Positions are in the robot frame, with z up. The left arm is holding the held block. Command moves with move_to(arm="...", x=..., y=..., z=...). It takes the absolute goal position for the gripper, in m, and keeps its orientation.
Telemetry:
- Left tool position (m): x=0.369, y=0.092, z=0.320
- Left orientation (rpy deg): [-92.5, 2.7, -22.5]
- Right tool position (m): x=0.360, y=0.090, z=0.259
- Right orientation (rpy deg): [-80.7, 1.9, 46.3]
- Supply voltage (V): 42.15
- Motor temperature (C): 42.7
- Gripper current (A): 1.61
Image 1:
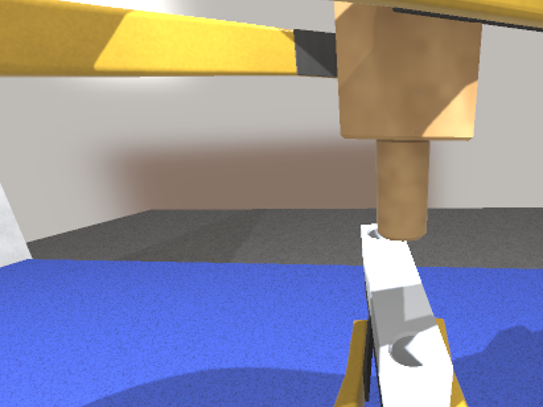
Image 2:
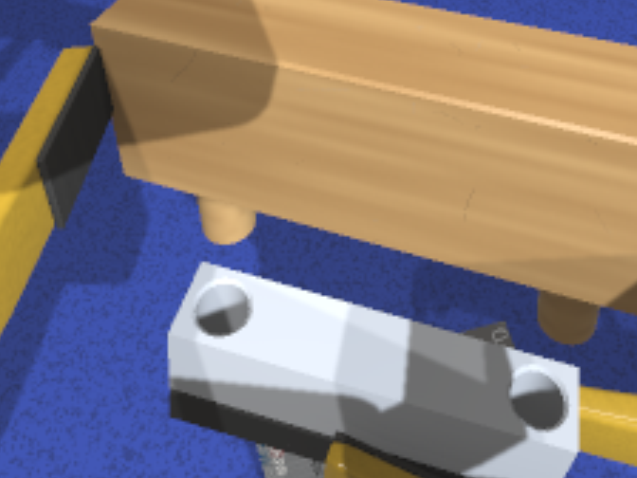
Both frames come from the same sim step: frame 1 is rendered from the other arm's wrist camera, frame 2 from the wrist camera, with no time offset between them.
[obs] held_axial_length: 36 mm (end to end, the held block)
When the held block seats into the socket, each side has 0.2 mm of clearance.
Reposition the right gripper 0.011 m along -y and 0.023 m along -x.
move_to(arm="right", x=0.337, y=0.079, z=0.259)

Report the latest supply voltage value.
42.15 V
